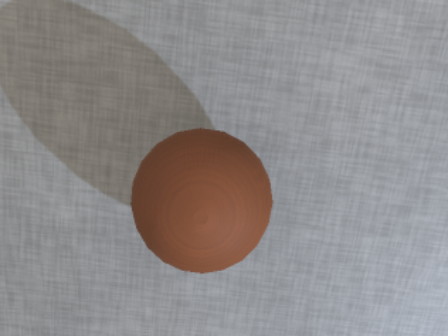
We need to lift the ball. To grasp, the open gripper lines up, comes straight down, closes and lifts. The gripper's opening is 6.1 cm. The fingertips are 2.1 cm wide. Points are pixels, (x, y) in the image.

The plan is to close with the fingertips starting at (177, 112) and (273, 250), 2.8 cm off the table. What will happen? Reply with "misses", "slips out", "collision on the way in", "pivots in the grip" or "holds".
holds
